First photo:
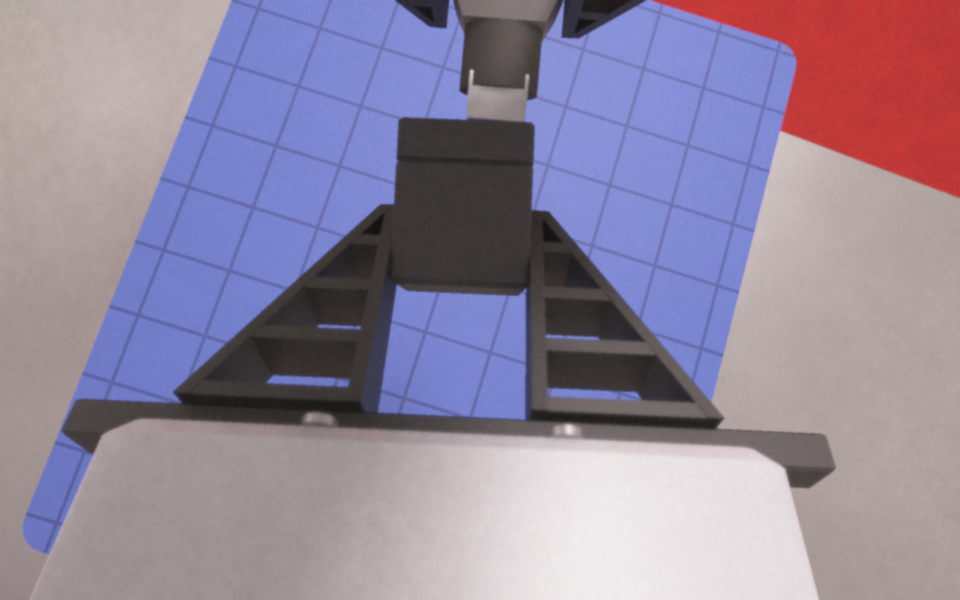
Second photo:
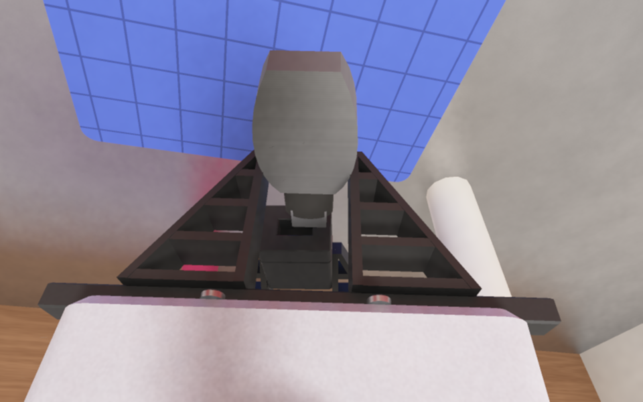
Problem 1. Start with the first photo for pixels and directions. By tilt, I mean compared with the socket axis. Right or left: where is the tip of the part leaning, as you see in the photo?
left
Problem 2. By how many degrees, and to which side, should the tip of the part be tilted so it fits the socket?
3° to the right
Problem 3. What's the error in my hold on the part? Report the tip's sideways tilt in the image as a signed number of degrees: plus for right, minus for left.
-3°
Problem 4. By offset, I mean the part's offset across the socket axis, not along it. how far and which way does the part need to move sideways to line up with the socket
5 mm left
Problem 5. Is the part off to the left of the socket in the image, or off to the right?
It's off to the right.
